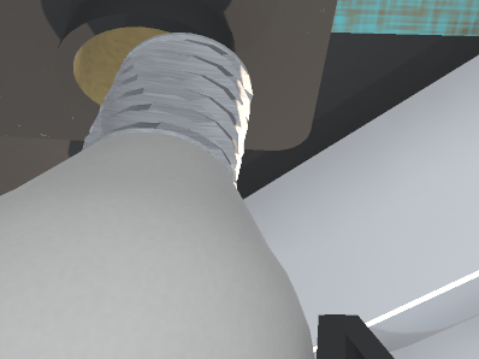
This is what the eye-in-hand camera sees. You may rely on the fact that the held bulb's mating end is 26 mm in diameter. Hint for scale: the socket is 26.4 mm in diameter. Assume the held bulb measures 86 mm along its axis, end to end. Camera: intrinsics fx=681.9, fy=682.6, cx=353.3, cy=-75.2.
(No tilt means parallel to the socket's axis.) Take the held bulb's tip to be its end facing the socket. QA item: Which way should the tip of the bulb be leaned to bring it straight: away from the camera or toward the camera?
The tip should be leaned 8° toward the camera.
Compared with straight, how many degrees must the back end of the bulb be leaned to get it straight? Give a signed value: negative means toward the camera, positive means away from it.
+8°
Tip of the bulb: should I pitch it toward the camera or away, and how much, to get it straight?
Toward, 8°
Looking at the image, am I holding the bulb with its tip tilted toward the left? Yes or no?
No
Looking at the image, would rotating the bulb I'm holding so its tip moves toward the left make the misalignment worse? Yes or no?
No
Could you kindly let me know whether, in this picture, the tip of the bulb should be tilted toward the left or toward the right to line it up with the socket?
The tip should be tilted toward the left.
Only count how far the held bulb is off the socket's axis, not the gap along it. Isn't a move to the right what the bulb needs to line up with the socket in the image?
No
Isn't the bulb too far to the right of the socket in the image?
Yes
